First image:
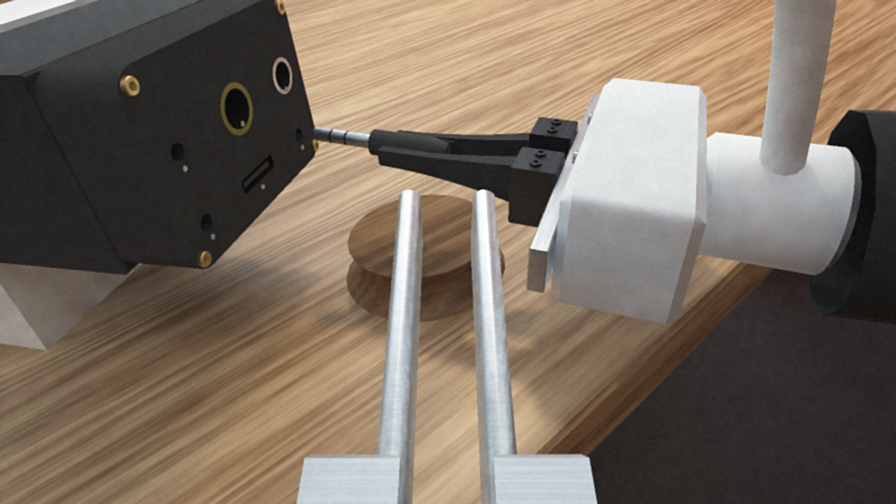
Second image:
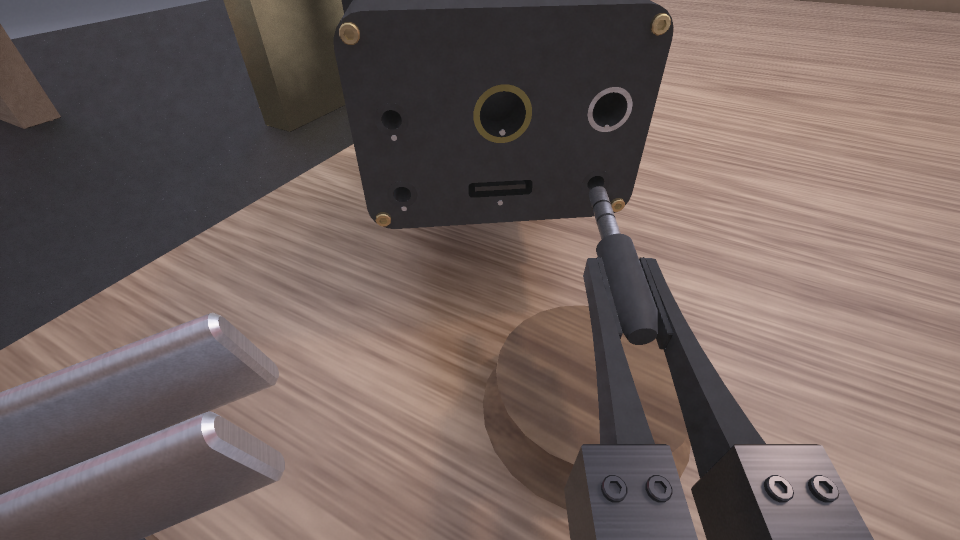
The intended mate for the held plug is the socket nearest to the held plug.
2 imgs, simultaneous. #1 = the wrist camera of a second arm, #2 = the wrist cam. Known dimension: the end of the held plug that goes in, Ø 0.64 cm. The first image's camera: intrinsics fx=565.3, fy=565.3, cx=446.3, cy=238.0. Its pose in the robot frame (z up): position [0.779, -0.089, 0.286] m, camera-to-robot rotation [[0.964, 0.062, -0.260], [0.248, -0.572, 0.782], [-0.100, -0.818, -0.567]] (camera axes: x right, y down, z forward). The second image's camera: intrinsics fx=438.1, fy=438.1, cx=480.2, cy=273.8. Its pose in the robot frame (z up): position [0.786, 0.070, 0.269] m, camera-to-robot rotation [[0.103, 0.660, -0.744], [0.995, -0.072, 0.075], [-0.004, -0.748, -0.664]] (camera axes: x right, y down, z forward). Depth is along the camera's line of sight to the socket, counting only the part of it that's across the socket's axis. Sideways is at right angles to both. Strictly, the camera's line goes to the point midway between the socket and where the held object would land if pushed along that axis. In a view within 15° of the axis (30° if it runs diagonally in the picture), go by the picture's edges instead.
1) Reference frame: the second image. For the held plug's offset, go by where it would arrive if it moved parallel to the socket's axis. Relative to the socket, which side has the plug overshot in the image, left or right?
Left
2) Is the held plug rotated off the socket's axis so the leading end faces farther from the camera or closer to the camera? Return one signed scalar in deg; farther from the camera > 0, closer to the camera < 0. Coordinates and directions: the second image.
0
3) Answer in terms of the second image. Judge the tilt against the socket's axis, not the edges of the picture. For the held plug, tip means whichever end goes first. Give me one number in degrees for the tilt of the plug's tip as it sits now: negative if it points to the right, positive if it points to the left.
-7°
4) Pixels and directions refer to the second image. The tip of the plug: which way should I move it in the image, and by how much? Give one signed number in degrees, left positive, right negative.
7°
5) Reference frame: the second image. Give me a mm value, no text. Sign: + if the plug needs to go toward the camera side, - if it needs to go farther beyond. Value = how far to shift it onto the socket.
-4
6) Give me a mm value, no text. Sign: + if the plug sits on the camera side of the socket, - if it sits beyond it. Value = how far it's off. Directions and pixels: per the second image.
4
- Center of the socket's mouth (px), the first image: (298, 135)
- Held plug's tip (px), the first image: (314, 133)
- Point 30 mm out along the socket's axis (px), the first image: (357, 136)
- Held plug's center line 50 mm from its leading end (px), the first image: (415, 148)
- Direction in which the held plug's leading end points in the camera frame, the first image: [-0.94, -0.18, 0.30]
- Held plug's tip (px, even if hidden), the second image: (597, 192)
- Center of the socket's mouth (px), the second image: (595, 183)
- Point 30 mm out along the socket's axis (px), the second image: (622, 228)
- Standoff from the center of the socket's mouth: 11 mm
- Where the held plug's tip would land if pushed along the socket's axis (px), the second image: (588, 177)
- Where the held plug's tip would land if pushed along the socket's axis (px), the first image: (294, 133)
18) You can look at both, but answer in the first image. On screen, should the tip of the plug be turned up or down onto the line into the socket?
down
